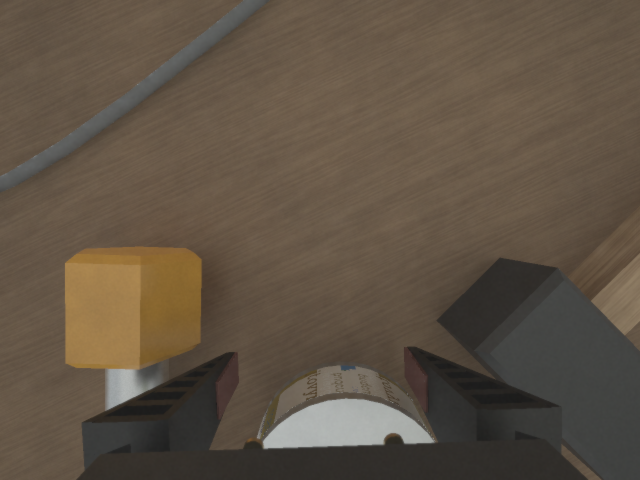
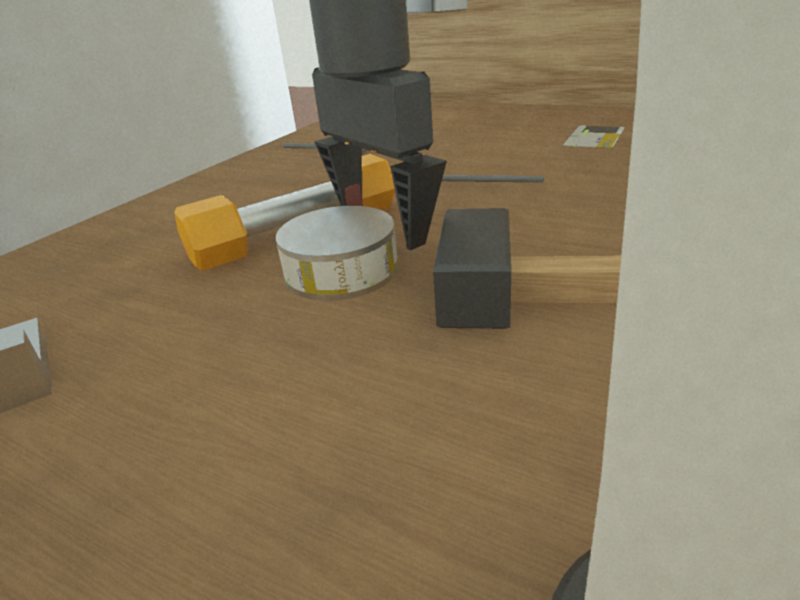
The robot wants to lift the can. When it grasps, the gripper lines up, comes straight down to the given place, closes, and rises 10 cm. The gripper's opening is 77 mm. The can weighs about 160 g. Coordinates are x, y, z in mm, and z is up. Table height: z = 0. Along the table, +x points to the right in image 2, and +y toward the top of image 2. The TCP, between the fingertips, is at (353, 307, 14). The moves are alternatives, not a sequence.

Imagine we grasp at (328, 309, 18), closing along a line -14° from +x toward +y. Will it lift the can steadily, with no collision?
No.

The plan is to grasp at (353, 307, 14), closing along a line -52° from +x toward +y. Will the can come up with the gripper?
No.

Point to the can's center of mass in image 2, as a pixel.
(338, 250)

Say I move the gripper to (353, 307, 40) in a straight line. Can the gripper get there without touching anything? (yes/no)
yes
